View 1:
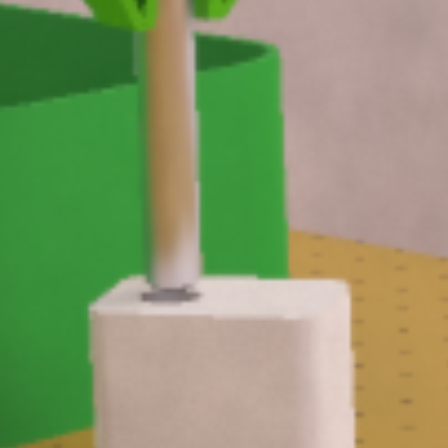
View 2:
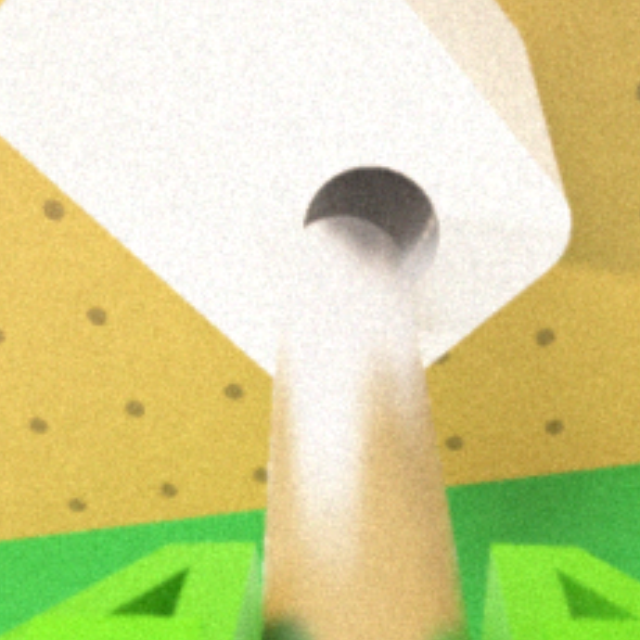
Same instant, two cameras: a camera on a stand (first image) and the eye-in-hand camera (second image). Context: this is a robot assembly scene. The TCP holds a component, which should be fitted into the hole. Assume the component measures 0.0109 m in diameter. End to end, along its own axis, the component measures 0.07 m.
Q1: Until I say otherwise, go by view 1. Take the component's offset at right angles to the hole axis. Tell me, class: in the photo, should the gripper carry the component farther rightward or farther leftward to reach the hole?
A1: It should carry it farther leftward.
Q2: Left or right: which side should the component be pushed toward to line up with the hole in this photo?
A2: left
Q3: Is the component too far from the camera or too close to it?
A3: Too far from the camera, by 3.8 mm.
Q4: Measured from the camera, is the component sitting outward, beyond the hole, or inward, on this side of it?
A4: Outward
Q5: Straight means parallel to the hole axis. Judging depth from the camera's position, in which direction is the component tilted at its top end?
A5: Toward the camera's position
